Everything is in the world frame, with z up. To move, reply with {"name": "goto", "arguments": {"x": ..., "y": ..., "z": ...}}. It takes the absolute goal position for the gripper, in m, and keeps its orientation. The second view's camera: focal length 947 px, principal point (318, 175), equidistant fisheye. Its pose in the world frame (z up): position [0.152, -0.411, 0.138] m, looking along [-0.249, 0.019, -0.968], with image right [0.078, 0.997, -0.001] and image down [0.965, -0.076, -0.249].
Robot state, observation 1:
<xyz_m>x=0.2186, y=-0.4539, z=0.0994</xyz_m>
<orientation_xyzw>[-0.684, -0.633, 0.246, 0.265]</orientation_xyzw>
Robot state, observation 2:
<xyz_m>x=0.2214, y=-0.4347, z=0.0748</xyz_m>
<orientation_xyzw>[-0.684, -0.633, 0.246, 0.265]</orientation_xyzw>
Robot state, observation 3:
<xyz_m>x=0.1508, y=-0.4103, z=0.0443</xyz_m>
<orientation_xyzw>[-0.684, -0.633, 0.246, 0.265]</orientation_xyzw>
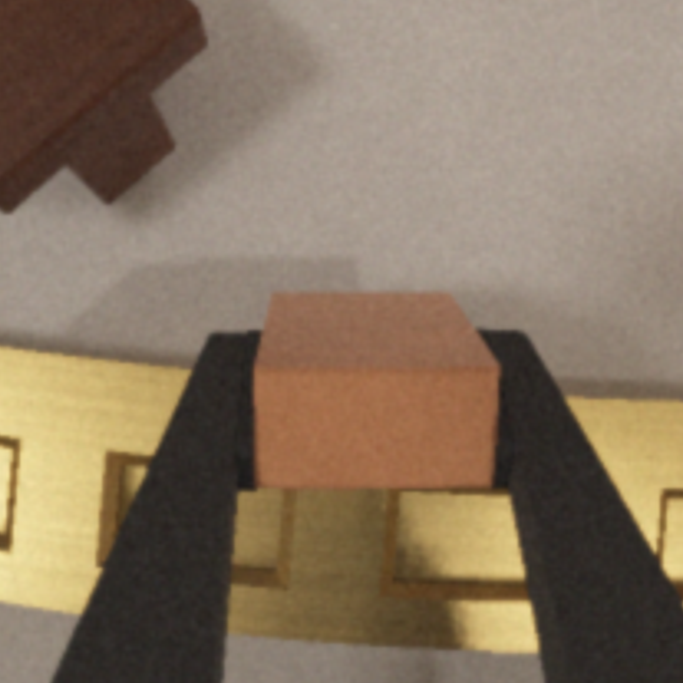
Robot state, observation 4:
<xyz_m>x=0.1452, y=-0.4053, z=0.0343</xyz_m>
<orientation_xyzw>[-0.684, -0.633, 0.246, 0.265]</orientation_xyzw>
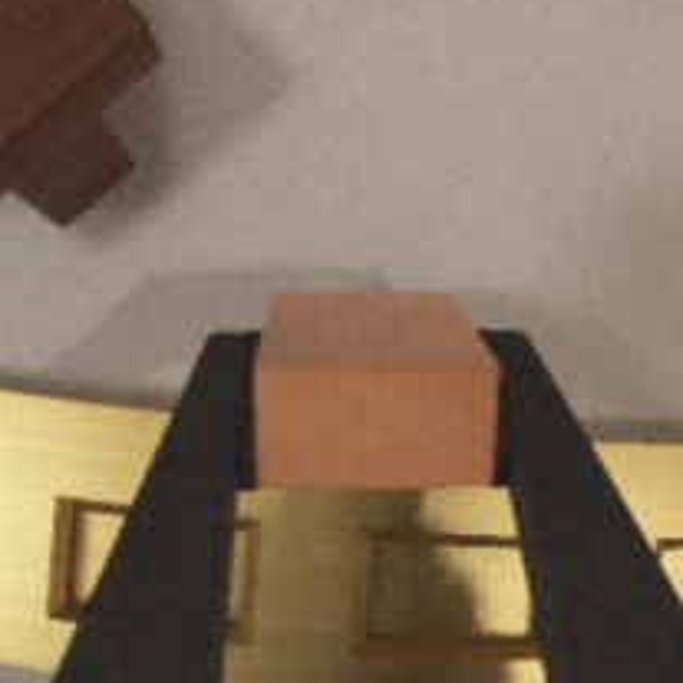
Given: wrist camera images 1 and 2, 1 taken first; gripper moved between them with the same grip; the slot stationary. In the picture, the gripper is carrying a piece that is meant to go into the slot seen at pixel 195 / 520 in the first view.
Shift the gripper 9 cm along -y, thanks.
{"name": "goto", "arguments": {"x": 0.1452, "y": -0.4953, "z": 0.0343}}
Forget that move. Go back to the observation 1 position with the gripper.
{"name": "goto", "arguments": {"x": 0.2186, "y": -0.4539, "z": 0.0994}}
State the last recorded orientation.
[-0.684, -0.633, 0.246, 0.265]
